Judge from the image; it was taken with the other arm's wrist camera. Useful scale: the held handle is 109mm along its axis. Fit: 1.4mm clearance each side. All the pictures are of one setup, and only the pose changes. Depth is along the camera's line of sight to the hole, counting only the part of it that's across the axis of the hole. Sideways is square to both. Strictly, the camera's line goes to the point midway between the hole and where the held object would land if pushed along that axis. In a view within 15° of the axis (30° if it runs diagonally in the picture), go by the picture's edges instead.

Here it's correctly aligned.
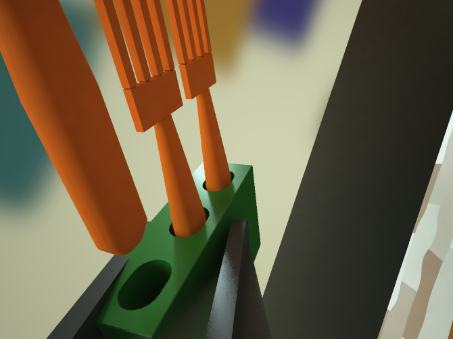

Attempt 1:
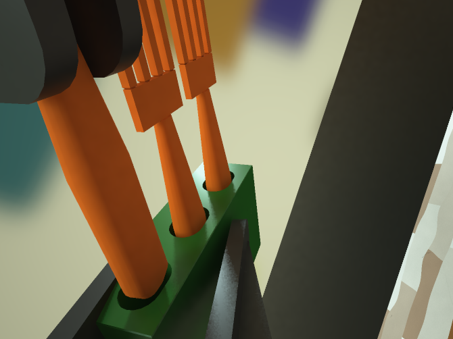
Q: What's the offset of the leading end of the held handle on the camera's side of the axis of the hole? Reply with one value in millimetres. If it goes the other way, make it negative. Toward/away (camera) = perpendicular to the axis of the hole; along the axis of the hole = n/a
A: 1.9
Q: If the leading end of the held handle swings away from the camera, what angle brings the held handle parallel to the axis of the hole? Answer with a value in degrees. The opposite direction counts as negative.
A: 0
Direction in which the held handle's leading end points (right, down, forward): [0.06, 0.85, 0.52]

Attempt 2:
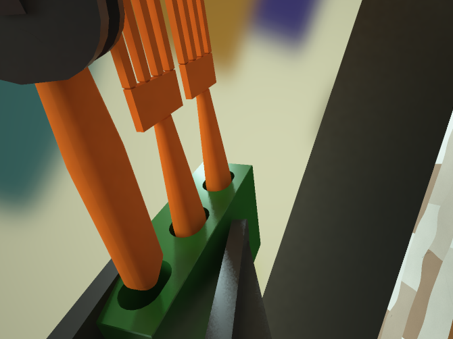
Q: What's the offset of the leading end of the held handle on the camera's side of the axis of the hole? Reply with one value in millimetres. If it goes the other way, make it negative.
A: 1.3
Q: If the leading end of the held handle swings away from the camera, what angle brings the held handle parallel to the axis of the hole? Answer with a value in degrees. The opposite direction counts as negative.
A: 0
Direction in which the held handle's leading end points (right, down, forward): [0.06, 0.85, 0.52]

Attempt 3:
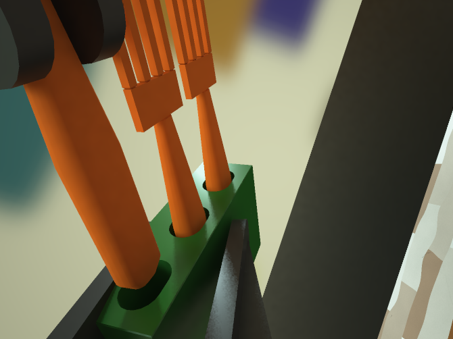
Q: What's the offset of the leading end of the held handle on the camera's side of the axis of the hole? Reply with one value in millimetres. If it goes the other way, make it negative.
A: -0.4
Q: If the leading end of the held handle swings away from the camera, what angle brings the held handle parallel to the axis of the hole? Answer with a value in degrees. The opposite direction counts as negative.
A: 0
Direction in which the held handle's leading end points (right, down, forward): [0.06, 0.85, 0.52]

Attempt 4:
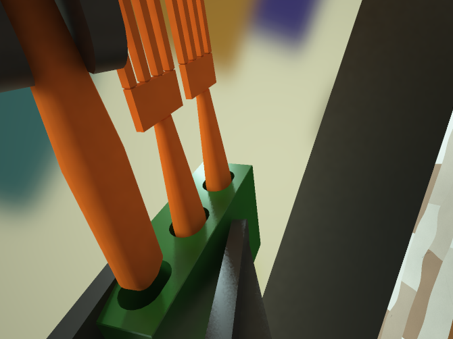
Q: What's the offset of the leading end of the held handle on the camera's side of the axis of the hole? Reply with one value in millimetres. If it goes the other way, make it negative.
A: -0.3
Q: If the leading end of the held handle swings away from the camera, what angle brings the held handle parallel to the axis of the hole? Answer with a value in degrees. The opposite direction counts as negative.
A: 0
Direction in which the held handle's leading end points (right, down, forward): [0.06, 0.85, 0.52]
